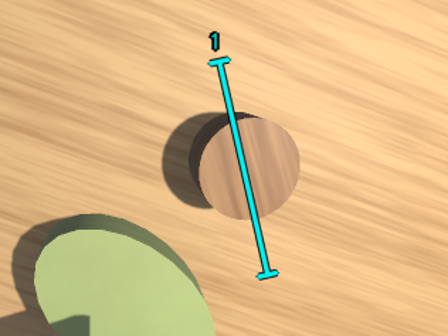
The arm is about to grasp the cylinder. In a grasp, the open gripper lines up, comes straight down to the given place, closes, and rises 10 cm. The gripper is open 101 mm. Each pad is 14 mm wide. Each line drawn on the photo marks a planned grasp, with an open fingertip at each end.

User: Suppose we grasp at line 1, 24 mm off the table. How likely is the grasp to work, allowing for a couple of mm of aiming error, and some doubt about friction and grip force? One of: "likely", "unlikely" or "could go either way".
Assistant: likely
